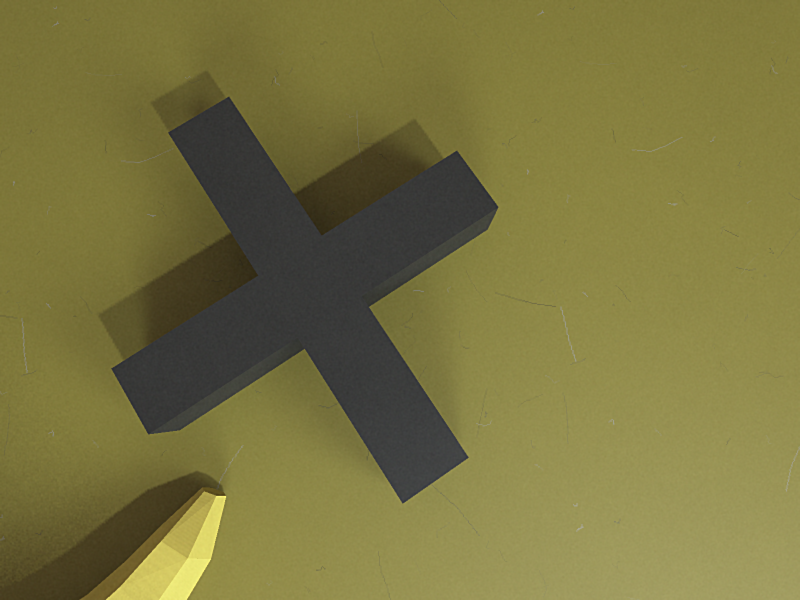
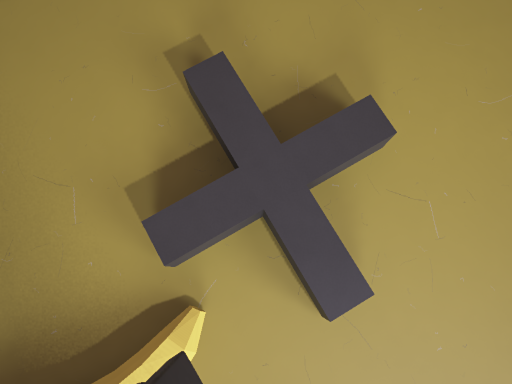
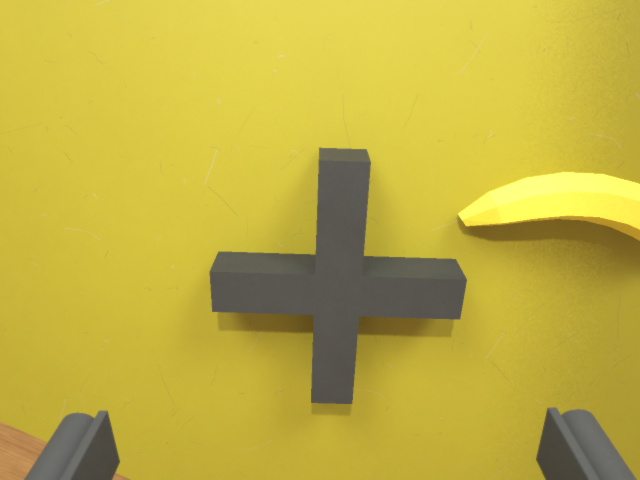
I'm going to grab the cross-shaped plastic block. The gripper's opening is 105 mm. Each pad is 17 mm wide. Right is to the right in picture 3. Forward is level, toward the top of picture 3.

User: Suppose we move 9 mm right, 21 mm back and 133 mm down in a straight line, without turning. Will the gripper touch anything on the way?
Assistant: No.
